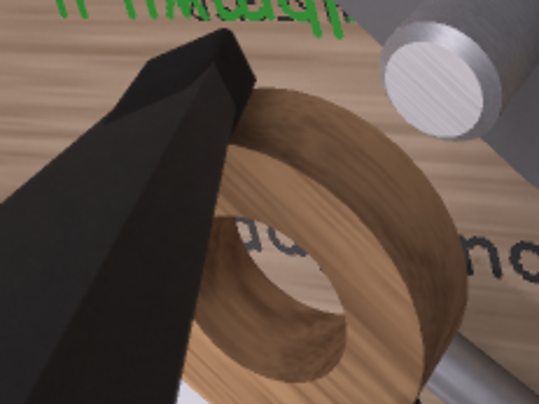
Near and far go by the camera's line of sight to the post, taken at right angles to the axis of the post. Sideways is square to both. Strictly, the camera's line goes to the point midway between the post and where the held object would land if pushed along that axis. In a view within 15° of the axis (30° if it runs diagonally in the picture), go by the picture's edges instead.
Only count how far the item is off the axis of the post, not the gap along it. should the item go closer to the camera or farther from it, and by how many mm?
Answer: farther from the camera, 1 mm
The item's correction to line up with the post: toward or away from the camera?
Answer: Away
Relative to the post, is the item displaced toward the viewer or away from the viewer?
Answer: Toward the viewer
